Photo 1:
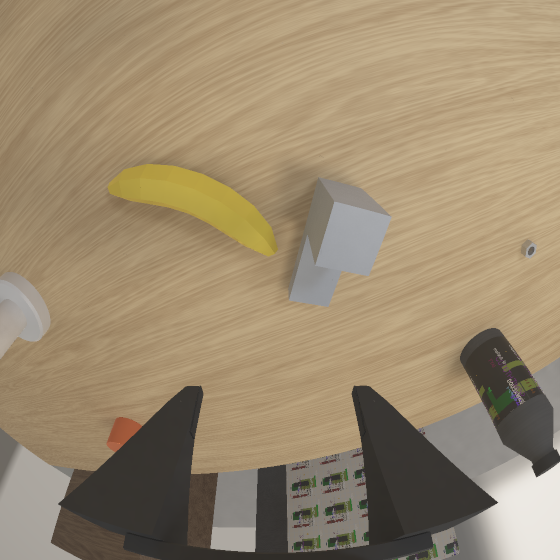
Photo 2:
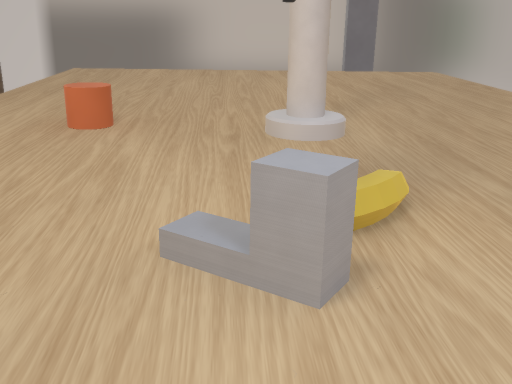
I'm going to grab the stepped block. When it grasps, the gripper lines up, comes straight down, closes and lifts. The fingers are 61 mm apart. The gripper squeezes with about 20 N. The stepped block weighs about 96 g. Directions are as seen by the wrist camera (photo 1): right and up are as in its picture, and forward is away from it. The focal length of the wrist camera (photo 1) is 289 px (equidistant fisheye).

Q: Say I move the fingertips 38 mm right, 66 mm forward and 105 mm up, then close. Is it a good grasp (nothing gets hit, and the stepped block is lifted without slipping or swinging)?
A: Yes.

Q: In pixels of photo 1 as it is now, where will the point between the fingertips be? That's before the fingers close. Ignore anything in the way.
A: (338, 184)

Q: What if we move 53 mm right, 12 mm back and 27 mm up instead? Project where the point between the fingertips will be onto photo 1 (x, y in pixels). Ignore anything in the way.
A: (421, 326)

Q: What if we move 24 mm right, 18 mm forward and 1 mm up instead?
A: (330, 374)
